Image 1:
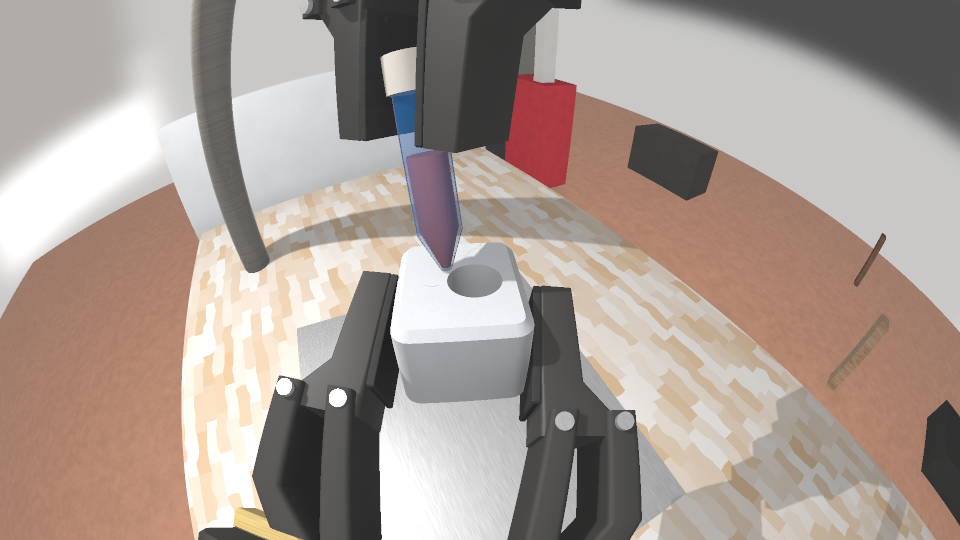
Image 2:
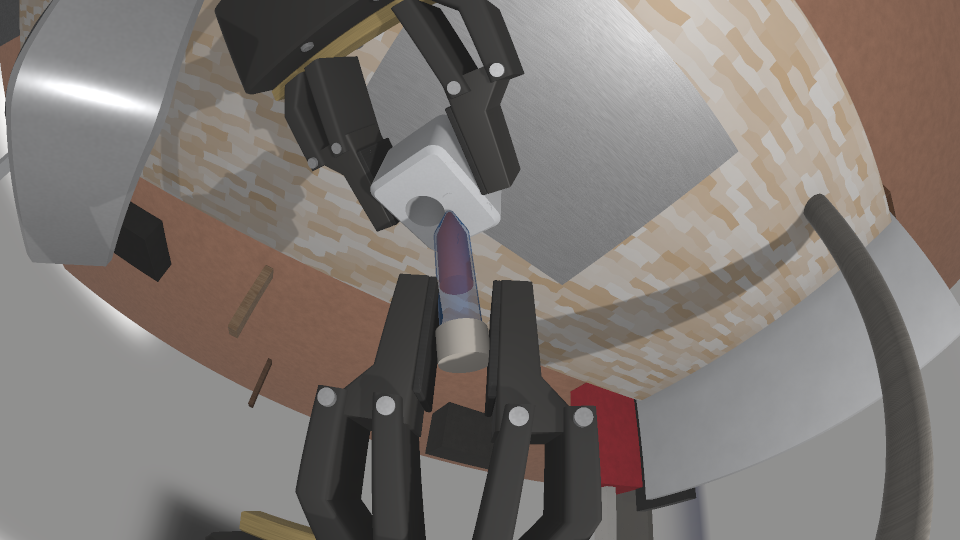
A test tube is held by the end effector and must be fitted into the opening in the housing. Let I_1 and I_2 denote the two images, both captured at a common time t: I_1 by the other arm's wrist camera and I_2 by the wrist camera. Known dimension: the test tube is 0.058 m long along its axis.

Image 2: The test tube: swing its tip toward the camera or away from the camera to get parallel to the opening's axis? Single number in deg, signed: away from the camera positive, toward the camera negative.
+1
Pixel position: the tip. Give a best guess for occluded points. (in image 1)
[446, 268]
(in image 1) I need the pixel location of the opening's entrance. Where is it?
[474, 279]
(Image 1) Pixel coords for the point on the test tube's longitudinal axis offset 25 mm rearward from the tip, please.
[431, 180]
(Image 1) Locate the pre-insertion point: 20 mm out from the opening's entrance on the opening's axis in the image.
[473, 212]
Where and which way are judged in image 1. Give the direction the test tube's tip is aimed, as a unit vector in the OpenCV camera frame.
[0.12, 0.89, 0.45]
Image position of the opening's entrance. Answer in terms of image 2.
[424, 211]
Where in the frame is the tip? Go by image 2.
[449, 213]
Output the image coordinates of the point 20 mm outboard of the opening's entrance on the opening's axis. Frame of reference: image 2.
[415, 250]
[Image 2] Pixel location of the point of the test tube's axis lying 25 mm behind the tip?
[454, 267]
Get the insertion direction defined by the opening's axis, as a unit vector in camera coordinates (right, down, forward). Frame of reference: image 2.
[0.05, -0.76, 0.65]
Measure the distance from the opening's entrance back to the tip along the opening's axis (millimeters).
0.5
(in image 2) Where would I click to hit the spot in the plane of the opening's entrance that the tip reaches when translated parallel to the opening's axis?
[449, 212]
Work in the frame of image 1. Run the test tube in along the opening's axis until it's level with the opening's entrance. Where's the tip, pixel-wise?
[446, 269]
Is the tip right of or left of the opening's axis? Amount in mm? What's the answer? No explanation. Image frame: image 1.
7.6 mm left
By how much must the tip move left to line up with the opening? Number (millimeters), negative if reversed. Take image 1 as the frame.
-7.6
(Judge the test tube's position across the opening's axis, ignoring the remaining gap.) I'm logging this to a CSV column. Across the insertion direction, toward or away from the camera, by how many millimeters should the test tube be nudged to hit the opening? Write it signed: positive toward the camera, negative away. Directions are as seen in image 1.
5.2
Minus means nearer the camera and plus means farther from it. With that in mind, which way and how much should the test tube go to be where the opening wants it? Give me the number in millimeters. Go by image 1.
-5.2 mm
